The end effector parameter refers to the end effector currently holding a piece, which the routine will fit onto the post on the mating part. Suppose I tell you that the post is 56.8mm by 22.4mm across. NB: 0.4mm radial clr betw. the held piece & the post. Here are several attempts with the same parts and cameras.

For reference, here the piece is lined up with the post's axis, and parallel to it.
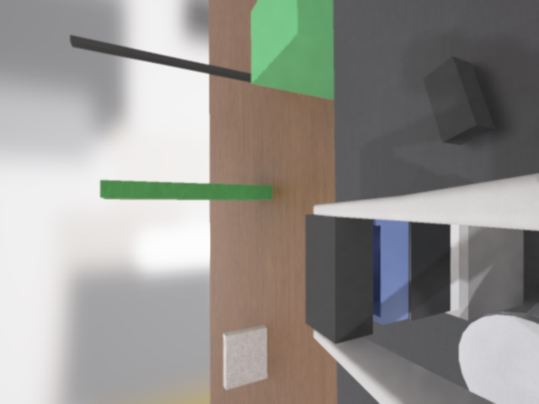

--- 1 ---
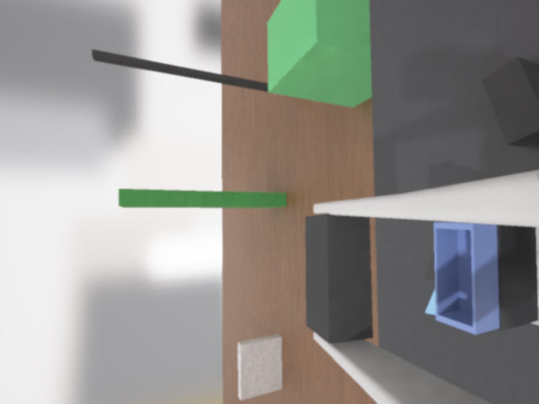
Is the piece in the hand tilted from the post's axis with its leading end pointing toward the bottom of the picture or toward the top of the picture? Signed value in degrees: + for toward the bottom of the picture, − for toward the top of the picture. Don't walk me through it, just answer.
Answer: 3

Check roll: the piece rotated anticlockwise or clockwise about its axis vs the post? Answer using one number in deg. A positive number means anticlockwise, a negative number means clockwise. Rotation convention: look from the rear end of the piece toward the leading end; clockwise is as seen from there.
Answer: 3

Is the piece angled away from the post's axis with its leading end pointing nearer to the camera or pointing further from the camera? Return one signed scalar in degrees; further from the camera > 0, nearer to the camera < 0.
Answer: -6
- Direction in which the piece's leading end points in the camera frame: [0.96, 0.03, 0.30]

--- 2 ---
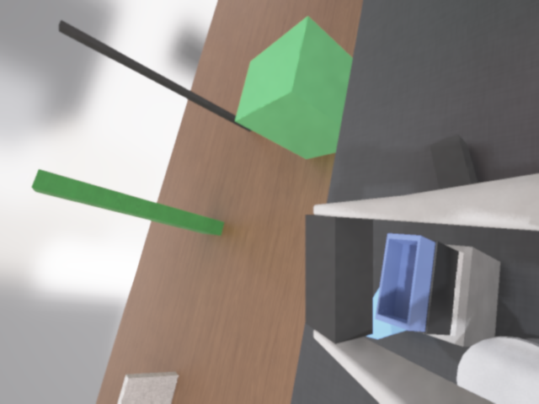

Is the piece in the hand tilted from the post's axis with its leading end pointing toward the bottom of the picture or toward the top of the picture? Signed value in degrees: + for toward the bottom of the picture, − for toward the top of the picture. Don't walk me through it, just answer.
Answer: -17

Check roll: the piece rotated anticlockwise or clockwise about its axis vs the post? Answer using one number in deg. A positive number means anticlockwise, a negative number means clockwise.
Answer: -2

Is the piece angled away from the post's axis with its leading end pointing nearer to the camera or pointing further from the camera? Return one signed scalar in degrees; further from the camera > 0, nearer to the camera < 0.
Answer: -11
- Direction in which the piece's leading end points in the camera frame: [0.90, 0.00, 0.44]

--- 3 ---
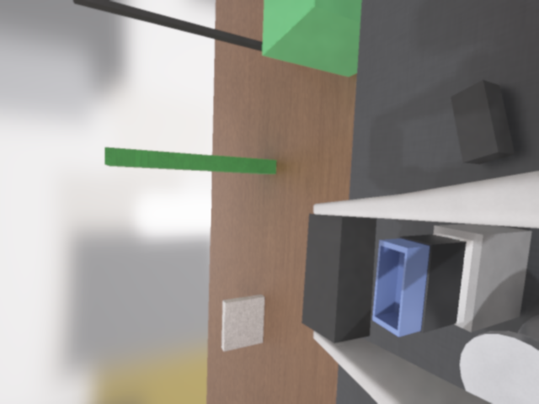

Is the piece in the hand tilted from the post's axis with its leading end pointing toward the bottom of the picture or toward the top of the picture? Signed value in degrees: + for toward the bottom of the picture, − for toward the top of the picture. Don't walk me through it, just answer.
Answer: 3

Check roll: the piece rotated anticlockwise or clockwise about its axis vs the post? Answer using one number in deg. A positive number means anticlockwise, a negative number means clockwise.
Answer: 6

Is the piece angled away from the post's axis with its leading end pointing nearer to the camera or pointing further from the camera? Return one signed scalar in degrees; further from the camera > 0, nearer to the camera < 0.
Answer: 5
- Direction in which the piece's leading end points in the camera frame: [0.87, 0.08, 0.49]
